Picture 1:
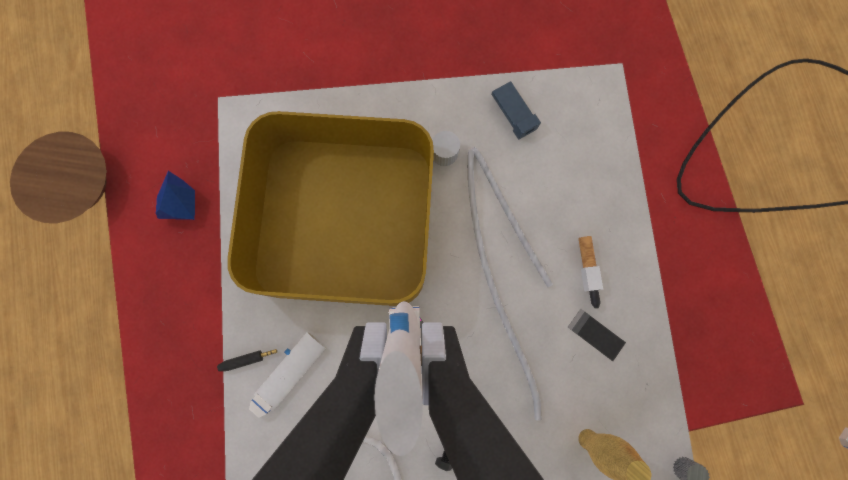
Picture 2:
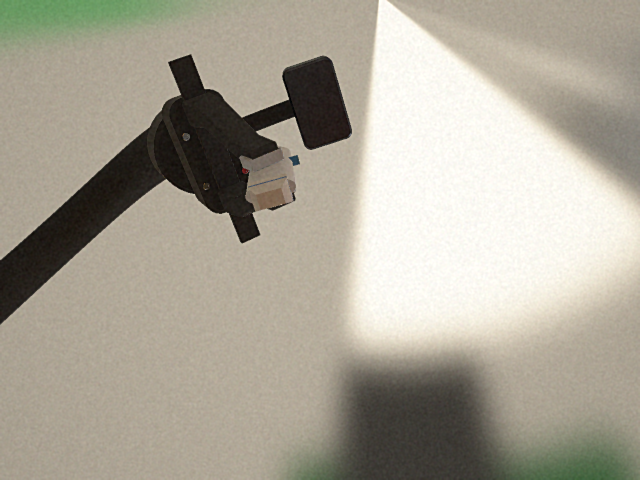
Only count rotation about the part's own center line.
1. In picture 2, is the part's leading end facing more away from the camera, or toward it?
Toward

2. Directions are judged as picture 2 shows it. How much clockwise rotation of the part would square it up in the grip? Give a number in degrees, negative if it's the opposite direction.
-2.9
